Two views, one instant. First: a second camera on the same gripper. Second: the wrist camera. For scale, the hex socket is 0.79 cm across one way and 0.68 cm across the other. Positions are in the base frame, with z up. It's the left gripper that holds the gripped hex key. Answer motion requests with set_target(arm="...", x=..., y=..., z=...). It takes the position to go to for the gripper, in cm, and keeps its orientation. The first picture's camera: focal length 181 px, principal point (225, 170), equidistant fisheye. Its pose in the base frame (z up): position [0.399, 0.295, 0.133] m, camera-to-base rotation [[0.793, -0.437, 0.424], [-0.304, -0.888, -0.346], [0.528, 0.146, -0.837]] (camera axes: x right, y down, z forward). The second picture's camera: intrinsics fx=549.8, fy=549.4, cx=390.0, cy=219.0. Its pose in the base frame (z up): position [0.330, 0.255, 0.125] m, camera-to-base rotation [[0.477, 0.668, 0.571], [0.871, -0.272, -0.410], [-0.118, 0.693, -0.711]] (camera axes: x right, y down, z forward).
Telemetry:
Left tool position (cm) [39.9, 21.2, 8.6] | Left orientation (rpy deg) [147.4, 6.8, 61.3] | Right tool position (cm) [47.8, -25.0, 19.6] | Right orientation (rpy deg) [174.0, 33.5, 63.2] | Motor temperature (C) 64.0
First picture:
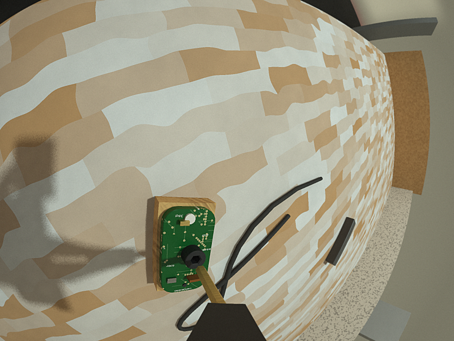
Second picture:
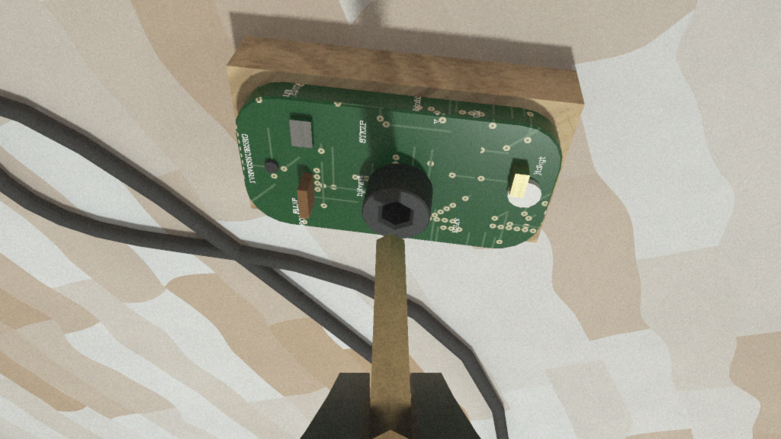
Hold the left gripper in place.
set_target(arm="left", x=39.9, y=21.2, z=8.6)
